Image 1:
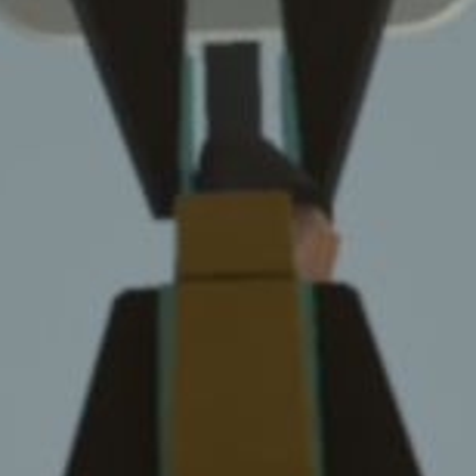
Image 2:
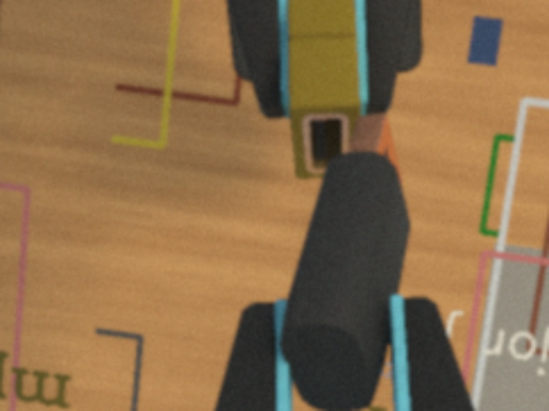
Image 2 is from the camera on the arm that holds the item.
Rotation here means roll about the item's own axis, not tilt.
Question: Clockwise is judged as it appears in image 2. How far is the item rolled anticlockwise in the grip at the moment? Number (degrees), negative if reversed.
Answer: 12.9

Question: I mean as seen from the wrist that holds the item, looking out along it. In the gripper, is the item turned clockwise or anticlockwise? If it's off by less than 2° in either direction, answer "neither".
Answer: Anticlockwise

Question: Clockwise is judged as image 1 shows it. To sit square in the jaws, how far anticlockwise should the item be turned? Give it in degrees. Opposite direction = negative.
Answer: 12.9
